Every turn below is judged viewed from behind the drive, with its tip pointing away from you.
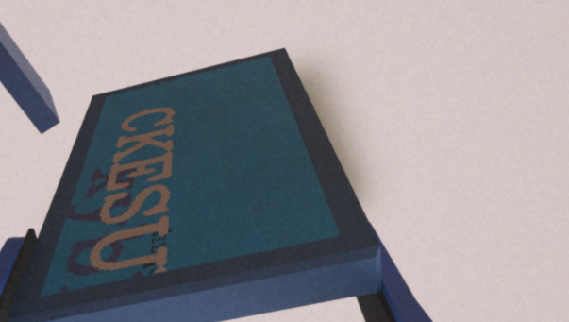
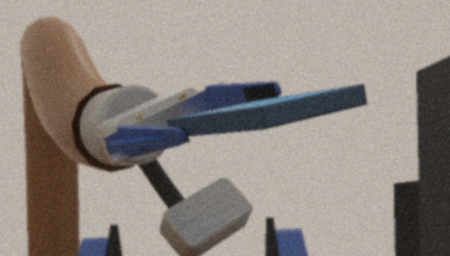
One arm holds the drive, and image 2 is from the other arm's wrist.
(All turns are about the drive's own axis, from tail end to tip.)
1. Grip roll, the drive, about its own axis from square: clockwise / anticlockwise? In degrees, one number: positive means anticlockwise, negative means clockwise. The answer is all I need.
+12

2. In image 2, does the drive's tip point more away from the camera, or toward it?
toward

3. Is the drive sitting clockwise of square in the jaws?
no
